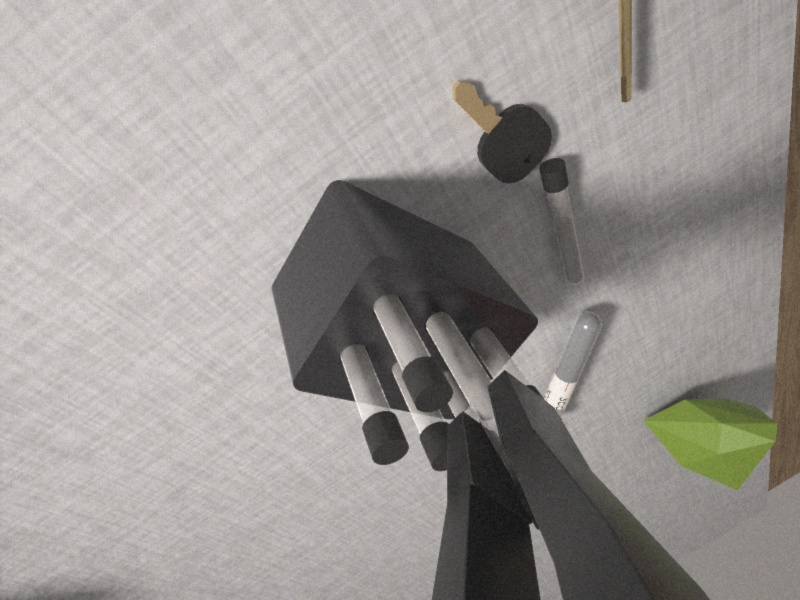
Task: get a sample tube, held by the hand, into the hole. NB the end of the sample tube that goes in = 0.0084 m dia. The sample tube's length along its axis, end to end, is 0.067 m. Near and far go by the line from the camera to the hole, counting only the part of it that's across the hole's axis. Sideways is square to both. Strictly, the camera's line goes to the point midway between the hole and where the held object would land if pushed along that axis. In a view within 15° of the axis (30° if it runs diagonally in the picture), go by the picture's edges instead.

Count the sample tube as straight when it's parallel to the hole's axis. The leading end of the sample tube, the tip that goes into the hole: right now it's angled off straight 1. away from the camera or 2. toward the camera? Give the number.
2

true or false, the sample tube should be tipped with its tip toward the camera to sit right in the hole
false

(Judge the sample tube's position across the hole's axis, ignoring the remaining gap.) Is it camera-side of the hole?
Yes.

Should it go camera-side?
No.
